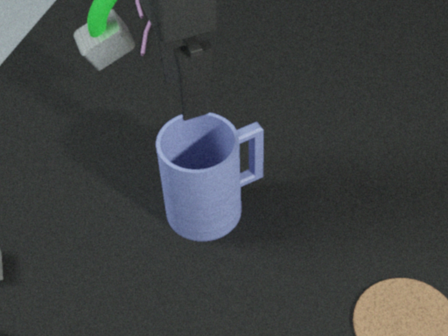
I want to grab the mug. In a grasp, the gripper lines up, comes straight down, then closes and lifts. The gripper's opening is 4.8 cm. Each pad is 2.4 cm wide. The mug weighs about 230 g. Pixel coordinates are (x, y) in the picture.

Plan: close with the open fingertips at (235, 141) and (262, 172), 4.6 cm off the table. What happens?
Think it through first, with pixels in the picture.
Way in: clear.
The fingers overlap it by 4.3 cm from their tips.
Width at the pads: 1.1 cm
Once gripped, the pads press on it head-on.
Weight: about 230 g
Center of mass: (207, 179), 5.2 cm horizontally from the middle of where it's gripped
The pads can hold that.
Answer: It's held firmly, and lifts cleanly.
